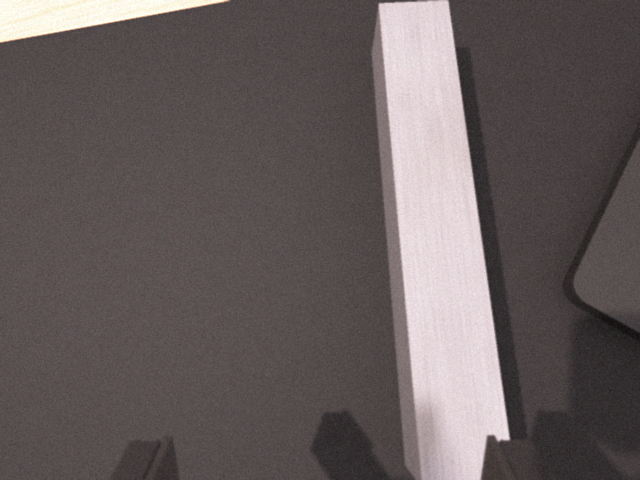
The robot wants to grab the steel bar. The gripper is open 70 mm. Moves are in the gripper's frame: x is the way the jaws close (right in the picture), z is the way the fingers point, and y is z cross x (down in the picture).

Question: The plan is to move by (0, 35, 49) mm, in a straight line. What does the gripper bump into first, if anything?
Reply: The steel bar

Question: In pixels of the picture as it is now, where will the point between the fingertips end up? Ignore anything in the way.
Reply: (328, 425)

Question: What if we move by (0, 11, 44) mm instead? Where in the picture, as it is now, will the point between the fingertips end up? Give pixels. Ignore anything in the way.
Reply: (328, 381)
